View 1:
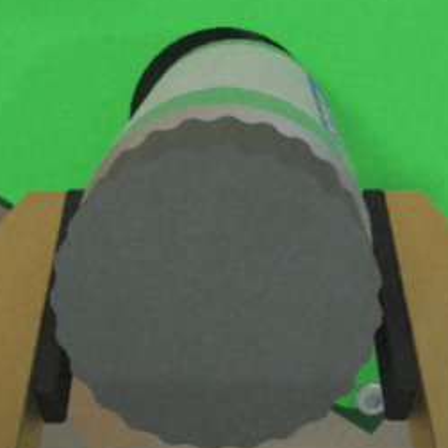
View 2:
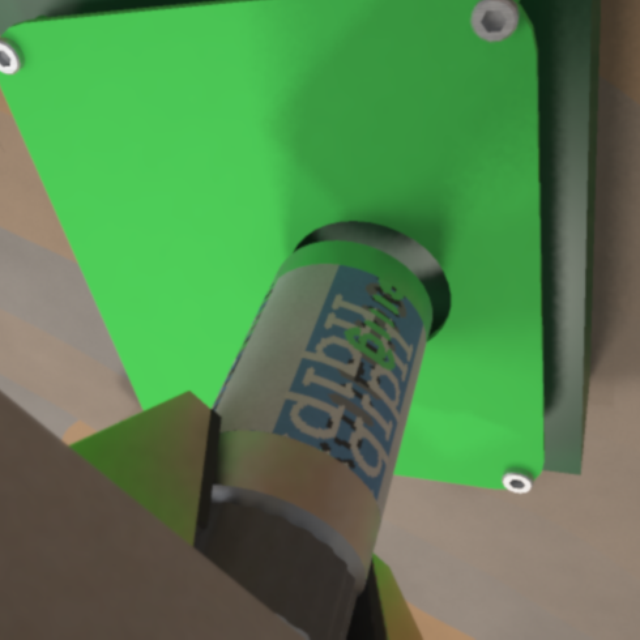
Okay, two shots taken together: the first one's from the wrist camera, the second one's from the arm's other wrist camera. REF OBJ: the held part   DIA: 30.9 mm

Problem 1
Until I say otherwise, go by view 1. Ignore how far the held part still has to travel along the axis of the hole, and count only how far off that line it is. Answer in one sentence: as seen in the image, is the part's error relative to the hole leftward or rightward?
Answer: Its error is rightward.

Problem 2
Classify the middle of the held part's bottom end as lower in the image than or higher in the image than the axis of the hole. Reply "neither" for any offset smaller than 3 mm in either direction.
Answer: neither

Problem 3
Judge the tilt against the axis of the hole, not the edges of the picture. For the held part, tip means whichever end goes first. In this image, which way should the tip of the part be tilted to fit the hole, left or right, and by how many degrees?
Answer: Left, 2 degrees
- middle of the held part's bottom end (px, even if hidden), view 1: (238, 132)
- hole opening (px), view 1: (225, 125)
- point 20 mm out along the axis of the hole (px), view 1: (225, 153)
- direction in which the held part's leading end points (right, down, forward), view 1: [0.03, -0.34, 0.94]
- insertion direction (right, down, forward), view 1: [-0.02, -0.33, 0.94]
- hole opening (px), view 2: (367, 290)
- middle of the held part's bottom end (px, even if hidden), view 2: (353, 298)
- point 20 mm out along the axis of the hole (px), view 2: (338, 359)
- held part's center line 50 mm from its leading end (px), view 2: (273, 517)
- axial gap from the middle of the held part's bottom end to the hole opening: 5 mm
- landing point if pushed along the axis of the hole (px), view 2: (360, 282)
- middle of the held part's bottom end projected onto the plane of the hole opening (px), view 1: (237, 126)
